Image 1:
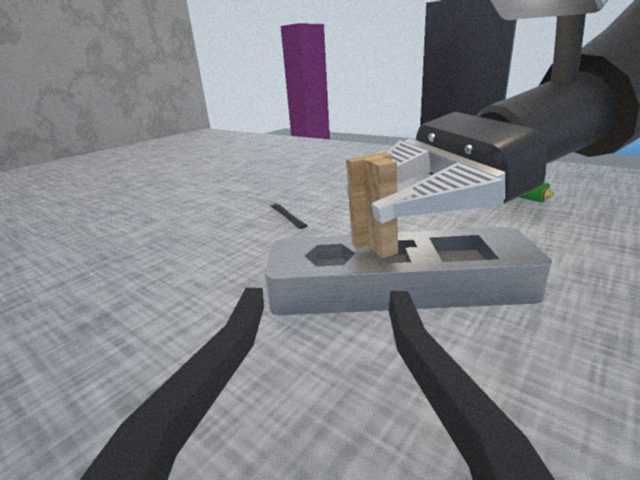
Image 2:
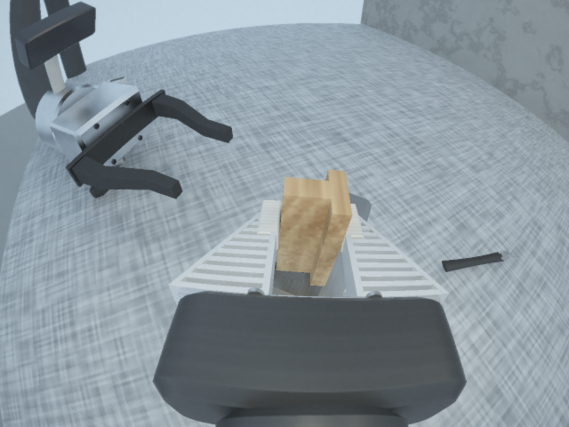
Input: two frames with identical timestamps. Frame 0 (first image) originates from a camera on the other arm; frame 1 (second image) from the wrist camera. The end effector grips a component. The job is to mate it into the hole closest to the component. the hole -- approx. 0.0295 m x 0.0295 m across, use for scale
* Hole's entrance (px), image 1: [395, 251]
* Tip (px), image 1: [379, 247]
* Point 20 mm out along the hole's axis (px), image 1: [396, 221]
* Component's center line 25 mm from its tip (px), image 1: [378, 209]
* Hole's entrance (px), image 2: [294, 281]
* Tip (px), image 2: [300, 263]
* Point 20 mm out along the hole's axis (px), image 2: [296, 262]
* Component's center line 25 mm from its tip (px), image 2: [306, 235]
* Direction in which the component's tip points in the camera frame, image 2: [-0.07, 0.67, 0.74]
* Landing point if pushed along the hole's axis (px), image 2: [300, 267]
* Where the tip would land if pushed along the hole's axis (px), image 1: [379, 252]
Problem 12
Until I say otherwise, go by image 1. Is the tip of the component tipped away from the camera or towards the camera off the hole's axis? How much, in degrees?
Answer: 1° towards
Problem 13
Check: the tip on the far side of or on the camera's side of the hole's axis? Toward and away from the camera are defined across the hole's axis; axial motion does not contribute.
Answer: Camera's side
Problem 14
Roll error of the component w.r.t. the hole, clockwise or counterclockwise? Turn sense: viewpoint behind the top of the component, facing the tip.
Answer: Counterclockwise
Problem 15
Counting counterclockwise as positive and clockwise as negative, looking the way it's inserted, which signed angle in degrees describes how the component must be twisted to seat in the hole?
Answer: -21°
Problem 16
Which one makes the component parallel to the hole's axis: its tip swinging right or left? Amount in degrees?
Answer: 2° left
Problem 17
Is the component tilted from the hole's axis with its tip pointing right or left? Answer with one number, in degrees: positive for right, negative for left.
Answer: +2
